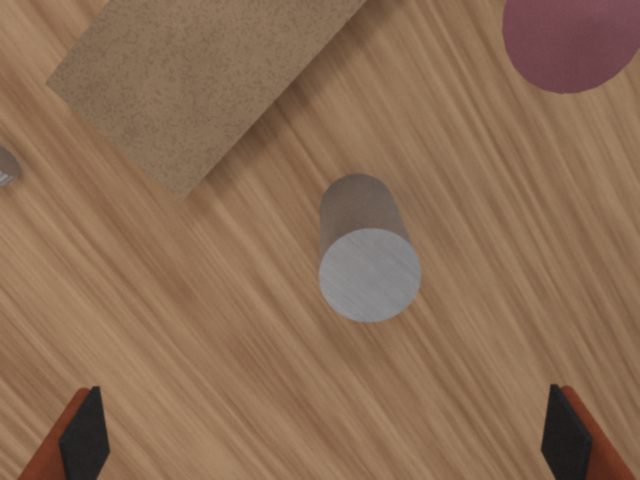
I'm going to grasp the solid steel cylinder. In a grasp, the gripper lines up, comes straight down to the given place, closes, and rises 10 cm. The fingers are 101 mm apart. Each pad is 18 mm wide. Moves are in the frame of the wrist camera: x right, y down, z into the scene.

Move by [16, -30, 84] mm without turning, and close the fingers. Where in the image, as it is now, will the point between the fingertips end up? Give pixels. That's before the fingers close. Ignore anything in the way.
[366, 268]

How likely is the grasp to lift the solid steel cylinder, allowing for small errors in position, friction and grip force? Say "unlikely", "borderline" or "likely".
likely

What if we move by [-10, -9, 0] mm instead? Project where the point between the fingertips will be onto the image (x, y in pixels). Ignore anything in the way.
[280, 377]

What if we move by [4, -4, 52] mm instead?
[336, 356]
